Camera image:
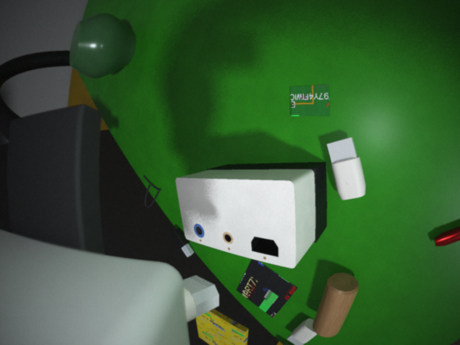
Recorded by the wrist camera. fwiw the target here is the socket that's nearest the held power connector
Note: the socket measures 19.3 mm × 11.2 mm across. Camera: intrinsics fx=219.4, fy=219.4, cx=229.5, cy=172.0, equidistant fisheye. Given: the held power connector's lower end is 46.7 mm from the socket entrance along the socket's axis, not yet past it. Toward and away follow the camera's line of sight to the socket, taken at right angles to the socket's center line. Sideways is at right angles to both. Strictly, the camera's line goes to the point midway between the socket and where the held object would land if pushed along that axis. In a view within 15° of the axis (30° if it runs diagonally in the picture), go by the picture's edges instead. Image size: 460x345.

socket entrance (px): [264, 246]
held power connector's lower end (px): [205, 288]
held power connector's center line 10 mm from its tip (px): [188, 296]
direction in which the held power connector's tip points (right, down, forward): [0.68, 0.00, 0.73]
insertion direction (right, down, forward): [0.62, -0.18, 0.76]
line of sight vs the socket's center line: 42°
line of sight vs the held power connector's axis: 56°
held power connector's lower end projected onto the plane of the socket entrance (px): [258, 248]
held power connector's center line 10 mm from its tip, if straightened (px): [190, 299]

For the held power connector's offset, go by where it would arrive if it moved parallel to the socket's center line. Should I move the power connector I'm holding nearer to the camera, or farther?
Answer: I should move it nearer.

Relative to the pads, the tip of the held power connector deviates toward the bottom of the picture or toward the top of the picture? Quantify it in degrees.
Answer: 0°
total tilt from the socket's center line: 11°
